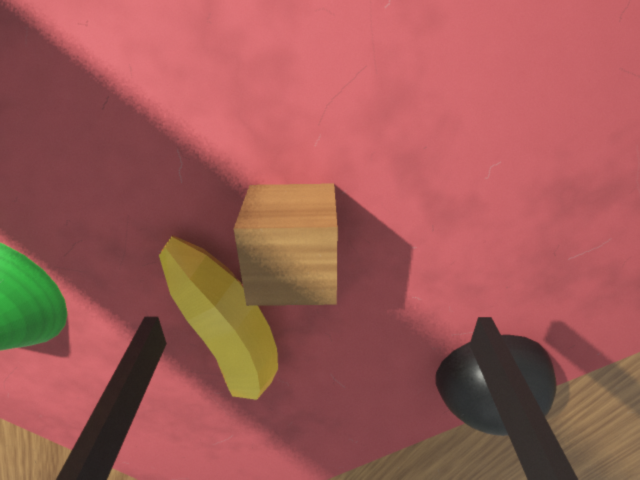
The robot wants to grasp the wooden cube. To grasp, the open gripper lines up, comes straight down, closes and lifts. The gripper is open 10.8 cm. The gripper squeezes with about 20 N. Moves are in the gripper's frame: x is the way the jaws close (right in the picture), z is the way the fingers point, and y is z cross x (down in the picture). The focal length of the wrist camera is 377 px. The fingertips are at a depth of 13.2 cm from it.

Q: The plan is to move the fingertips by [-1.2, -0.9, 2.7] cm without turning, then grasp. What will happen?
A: It's held firmly, and lifts cleanly.

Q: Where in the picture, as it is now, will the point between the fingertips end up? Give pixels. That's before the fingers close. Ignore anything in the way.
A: [289, 261]

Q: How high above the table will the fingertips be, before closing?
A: 3.2 cm
